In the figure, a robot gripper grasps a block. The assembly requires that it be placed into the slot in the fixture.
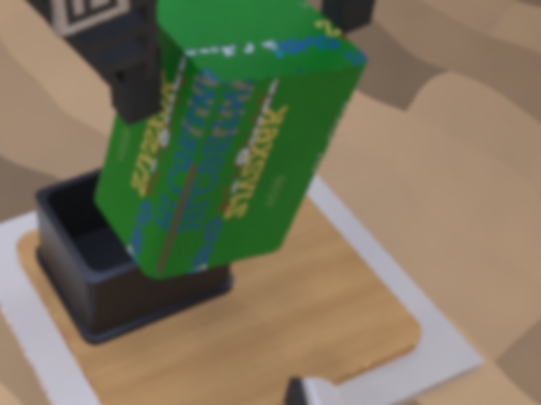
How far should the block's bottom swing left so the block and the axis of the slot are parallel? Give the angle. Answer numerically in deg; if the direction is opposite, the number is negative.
-11
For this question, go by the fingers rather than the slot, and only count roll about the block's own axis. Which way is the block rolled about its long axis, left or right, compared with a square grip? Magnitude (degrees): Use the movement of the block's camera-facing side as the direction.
0 degrees
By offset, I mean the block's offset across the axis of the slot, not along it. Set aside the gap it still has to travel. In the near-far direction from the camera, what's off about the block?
It's too near the camera.
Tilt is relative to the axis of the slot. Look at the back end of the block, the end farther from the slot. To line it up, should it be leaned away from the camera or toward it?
Toward it
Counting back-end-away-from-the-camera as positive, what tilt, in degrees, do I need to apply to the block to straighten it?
-7 degrees
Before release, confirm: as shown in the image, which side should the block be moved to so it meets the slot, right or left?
Left
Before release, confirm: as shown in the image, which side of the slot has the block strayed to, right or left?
Right
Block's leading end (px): (188, 222)
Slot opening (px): (134, 208)
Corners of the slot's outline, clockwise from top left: (41, 194), (172, 147), (231, 223), (93, 276)
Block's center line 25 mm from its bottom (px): (210, 157)
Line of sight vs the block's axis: 52 degrees
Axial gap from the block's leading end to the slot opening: 11.7 mm
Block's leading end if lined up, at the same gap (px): (135, 183)
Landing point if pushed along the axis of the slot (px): (185, 247)
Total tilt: 13 degrees
